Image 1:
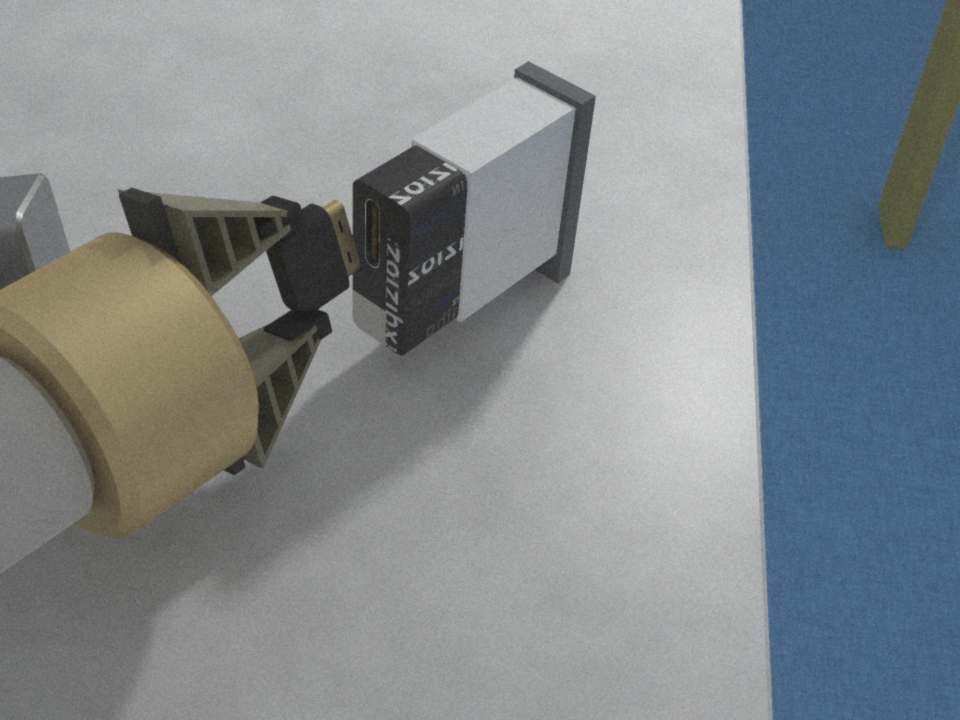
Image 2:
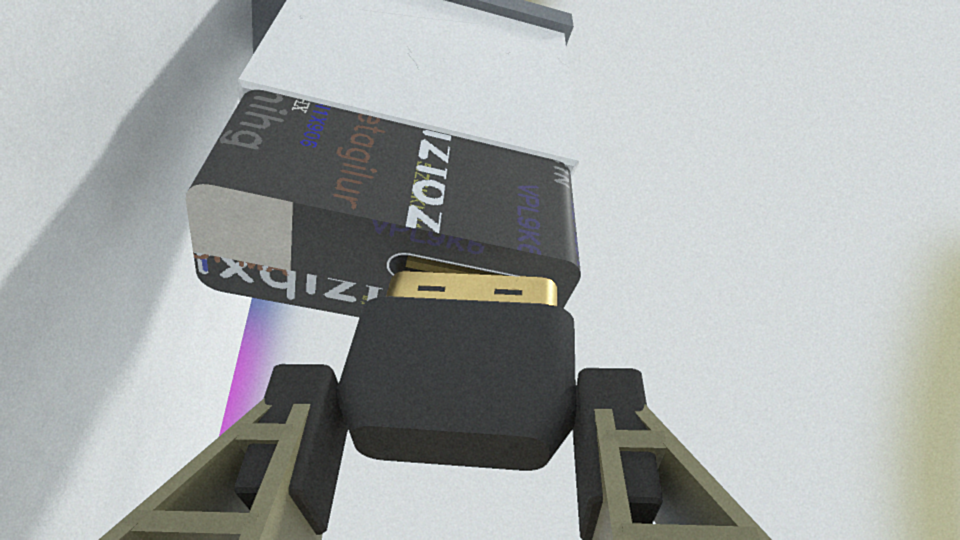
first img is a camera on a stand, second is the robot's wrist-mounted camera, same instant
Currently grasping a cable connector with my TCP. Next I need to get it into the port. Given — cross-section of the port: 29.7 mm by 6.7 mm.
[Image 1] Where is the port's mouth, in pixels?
(372, 234)
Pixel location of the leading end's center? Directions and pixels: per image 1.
(347, 234)
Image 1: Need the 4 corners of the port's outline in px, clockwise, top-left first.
(366, 197), (379, 205), (378, 269), (365, 261)
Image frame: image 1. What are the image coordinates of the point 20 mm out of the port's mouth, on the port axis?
(332, 259)
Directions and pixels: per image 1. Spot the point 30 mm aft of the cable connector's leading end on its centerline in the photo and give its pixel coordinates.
(284, 276)
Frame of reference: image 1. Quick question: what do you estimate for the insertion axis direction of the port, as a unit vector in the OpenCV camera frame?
[0.66, -0.49, 0.57]
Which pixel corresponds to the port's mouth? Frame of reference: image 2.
(466, 278)
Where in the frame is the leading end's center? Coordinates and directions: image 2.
(473, 285)
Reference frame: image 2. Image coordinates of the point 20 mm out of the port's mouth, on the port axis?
(460, 368)
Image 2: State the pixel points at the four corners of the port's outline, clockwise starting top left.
(392, 251), (546, 282), (534, 304), (387, 275)
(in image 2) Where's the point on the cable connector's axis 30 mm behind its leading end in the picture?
(450, 441)
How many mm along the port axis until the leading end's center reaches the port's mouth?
6.7 mm
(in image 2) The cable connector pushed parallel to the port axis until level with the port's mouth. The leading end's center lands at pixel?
(474, 258)
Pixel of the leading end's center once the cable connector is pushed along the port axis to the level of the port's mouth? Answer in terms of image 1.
(360, 226)
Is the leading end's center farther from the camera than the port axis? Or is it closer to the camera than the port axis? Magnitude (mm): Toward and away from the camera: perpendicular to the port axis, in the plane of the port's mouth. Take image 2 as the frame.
closer, 5.8 mm
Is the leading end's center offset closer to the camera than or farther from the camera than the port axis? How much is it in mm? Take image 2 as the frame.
closer, 5.8 mm
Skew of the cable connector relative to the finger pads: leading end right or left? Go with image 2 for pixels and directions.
right
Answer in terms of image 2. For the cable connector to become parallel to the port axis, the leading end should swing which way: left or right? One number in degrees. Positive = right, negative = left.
-3.4
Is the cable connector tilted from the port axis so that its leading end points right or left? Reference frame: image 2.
right
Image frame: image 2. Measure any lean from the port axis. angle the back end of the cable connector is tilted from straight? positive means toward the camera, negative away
+1.9°
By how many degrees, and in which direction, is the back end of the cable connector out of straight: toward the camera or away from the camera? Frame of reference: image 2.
1.9°, toward the camera
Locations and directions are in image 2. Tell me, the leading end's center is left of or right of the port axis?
right
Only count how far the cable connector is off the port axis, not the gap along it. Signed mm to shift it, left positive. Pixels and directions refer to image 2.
1.2 mm
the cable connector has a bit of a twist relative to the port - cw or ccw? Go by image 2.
ccw
